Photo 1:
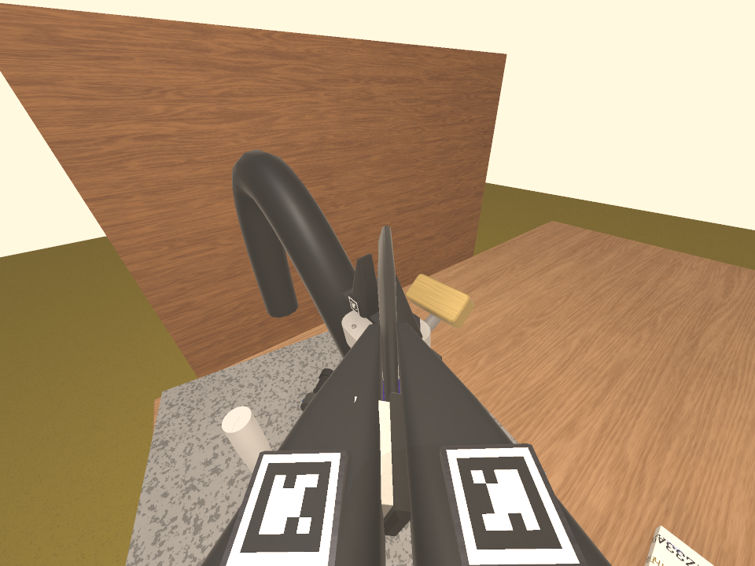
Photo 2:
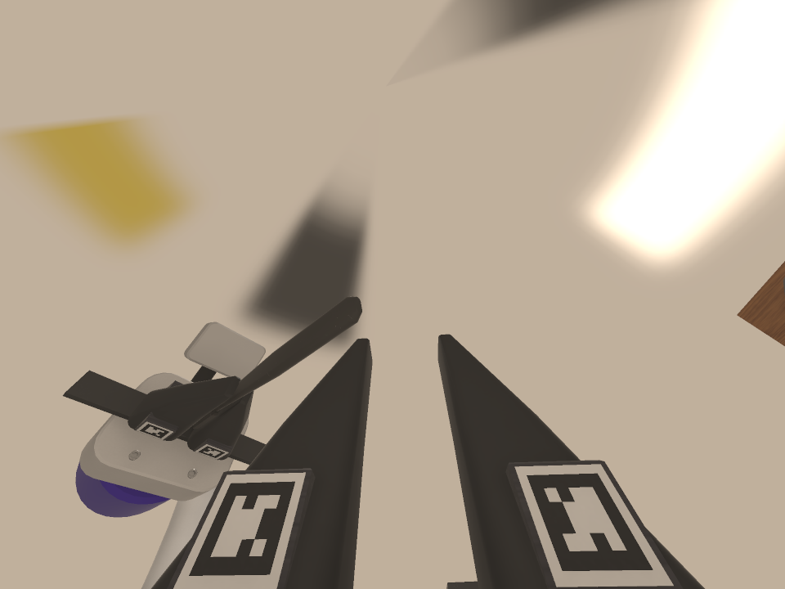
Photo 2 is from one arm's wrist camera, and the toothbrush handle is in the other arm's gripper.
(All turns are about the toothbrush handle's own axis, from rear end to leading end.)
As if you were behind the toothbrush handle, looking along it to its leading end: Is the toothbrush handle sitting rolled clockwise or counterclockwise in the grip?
Clockwise
